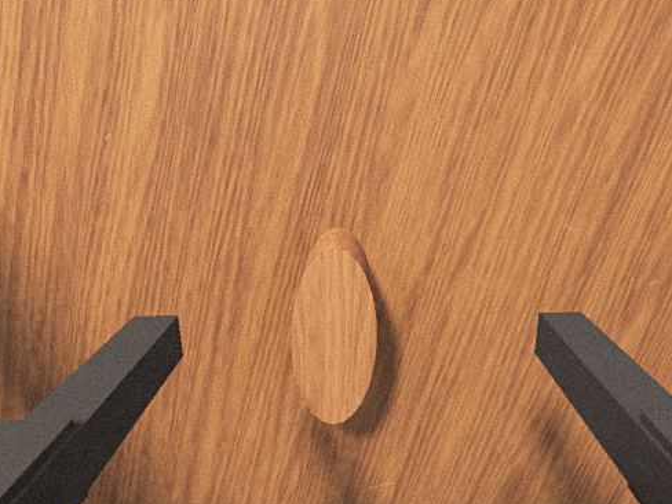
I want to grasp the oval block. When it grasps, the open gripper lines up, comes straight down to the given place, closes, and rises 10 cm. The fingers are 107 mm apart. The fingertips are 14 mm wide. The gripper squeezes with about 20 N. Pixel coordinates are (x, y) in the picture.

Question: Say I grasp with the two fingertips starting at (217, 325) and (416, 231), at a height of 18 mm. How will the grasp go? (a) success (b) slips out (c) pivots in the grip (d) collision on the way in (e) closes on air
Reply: a
